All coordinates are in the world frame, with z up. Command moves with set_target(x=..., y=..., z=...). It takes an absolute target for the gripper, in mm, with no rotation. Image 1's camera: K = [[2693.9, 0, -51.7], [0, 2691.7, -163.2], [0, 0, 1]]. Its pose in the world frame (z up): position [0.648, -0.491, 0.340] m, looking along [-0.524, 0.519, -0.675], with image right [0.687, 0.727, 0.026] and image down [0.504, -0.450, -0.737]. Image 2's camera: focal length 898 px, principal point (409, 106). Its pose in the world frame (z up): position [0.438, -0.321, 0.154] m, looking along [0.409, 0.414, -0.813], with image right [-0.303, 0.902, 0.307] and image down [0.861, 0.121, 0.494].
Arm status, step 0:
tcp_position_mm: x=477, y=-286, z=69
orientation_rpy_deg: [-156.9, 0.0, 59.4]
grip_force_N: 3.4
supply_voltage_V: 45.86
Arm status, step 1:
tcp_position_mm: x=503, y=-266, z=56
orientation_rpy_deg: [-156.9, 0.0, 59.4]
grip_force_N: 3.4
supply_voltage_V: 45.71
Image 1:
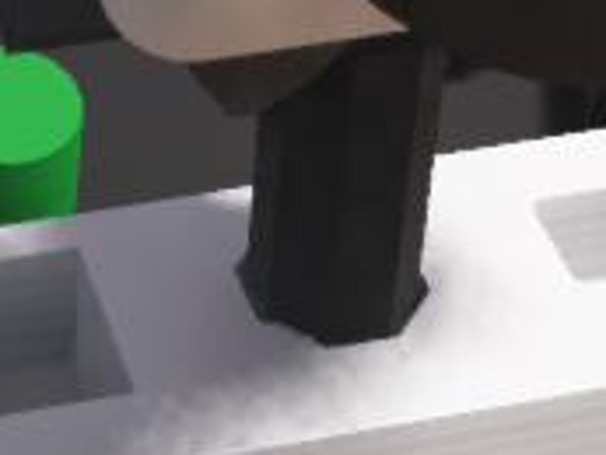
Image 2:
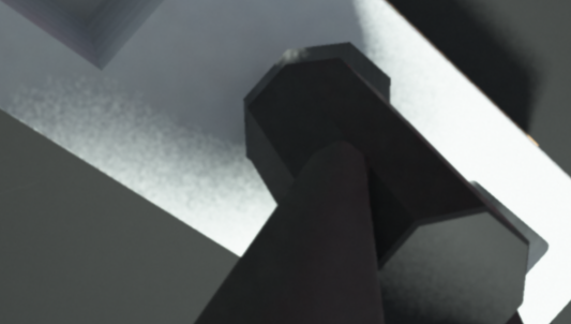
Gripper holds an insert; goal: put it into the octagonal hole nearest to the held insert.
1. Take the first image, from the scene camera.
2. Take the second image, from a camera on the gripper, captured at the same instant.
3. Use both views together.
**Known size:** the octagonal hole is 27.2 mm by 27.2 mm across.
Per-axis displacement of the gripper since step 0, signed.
x=26, y=20, z=-13

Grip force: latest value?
3.4 N

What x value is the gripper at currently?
503
